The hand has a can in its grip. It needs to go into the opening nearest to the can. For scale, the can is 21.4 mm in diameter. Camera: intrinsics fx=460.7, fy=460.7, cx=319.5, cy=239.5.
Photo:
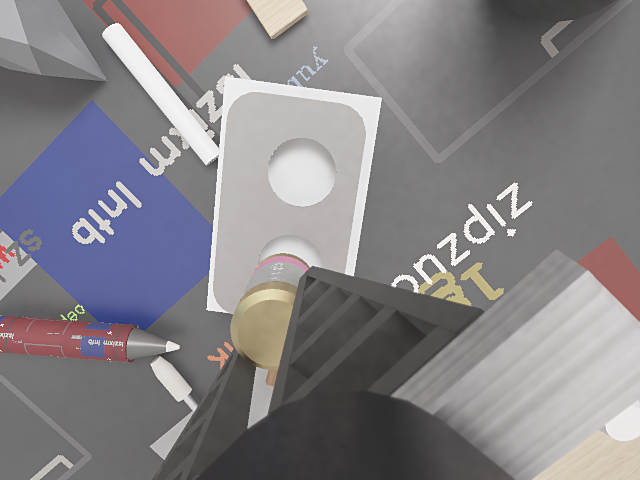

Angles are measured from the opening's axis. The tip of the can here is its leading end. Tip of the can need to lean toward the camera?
Yes
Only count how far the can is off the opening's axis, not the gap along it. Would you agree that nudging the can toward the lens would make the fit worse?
No
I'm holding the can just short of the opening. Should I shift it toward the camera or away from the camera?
I should shift it toward the camera.
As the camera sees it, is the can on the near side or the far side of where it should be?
the far side
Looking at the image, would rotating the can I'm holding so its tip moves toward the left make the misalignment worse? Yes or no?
Yes
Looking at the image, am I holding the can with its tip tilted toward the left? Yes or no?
Yes
